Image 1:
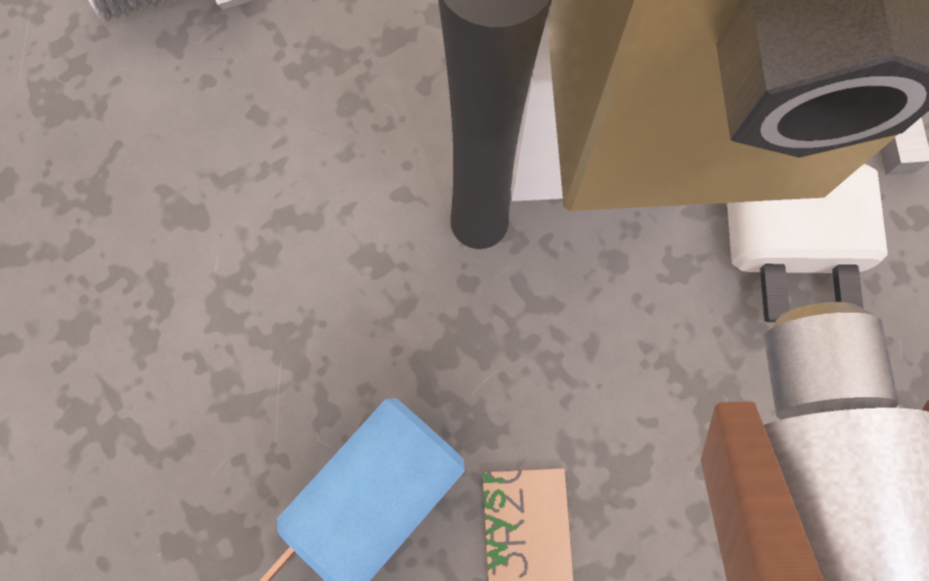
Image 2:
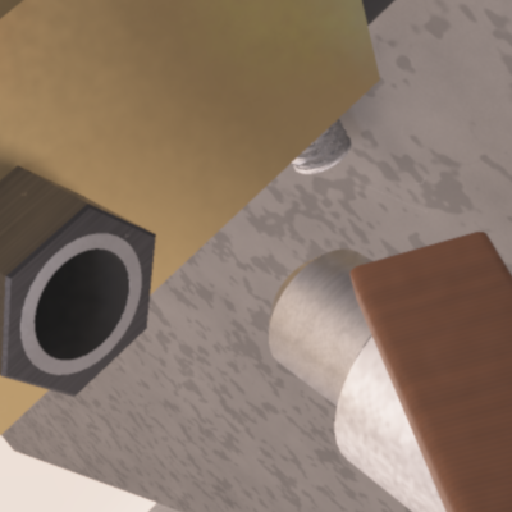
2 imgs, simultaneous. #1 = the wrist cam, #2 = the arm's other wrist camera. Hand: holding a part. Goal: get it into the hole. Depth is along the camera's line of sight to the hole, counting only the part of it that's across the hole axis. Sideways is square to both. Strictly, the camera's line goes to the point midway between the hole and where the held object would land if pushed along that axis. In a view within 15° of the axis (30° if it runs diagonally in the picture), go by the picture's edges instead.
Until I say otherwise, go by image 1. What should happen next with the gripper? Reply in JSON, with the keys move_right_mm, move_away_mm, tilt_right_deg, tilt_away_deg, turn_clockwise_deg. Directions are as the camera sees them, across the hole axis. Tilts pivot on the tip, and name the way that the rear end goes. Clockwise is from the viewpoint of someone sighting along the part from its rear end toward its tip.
{"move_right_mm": 6.1, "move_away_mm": -12.3, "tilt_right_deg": -1, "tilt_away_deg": 6, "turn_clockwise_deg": 0}
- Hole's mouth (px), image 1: (840, 115)
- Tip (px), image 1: (818, 315)
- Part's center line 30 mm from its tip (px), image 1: (865, 569)
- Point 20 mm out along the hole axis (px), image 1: (872, 283)
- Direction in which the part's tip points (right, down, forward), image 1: [-0.02, -0.94, 0.35]
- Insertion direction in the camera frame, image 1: [-0.05, -0.97, 0.25]
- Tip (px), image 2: (305, 299)
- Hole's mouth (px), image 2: (82, 305)
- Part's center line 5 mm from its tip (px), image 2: (343, 324)
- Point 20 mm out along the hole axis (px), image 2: (211, 388)
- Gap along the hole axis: 20.2 mm
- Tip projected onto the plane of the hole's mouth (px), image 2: (167, 228)
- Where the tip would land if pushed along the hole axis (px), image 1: (793, 163)
